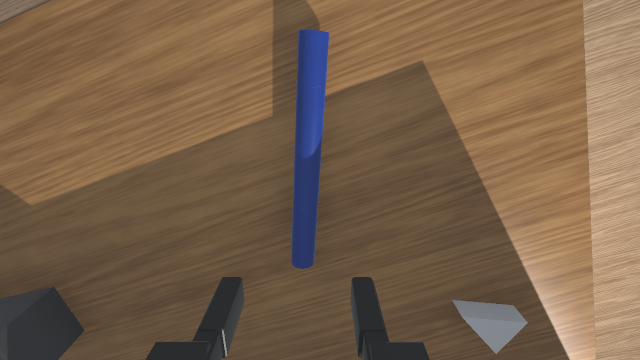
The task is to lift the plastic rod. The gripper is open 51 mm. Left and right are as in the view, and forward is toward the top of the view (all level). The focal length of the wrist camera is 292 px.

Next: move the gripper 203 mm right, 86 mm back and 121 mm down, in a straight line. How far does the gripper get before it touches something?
All the way
